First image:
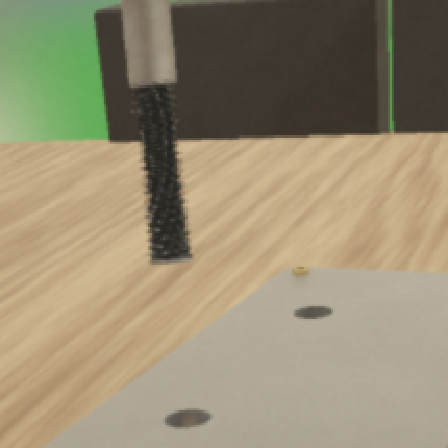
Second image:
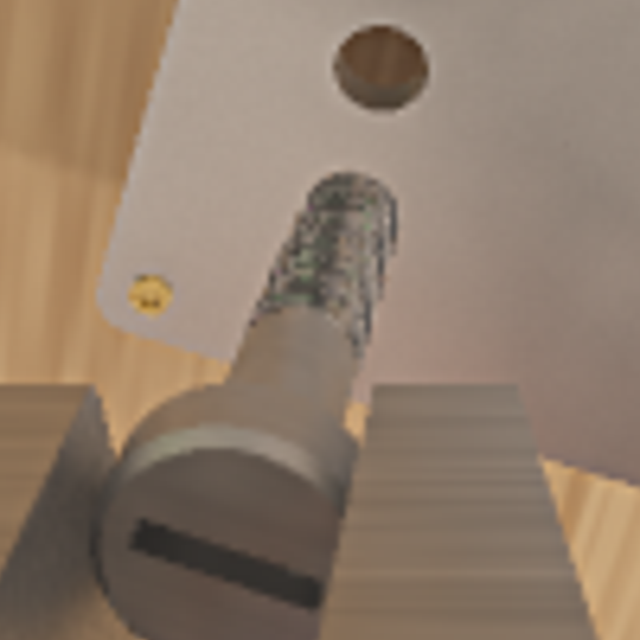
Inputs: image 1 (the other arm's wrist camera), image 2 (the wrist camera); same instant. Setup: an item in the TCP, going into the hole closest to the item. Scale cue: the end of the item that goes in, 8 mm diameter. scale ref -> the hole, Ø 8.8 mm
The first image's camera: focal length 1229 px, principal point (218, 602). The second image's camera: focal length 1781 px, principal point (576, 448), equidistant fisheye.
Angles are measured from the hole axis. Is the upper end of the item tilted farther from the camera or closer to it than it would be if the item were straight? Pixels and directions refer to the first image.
farther
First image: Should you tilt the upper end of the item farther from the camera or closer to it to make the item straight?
closer
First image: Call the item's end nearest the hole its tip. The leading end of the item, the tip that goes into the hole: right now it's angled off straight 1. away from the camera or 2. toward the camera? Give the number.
2
